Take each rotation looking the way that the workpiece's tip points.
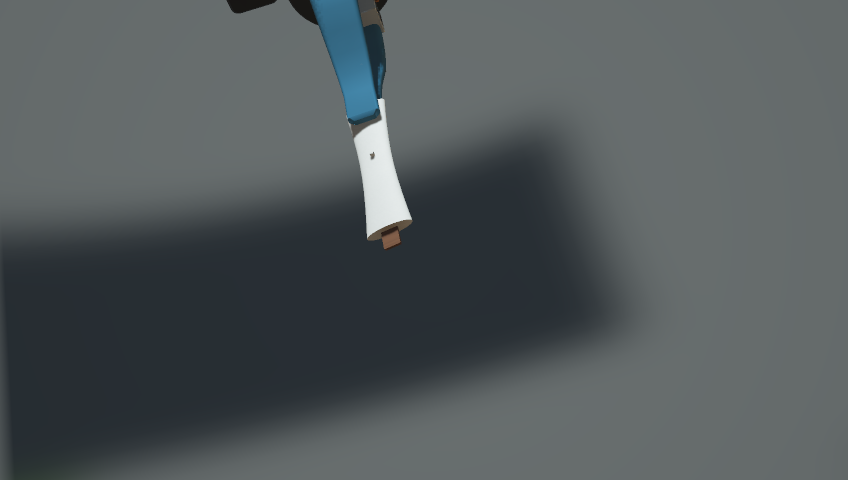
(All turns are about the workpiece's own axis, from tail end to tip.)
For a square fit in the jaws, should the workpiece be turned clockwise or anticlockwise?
Anticlockwise

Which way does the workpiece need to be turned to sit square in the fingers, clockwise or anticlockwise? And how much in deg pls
8° anticlockwise

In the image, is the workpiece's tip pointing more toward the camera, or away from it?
Toward
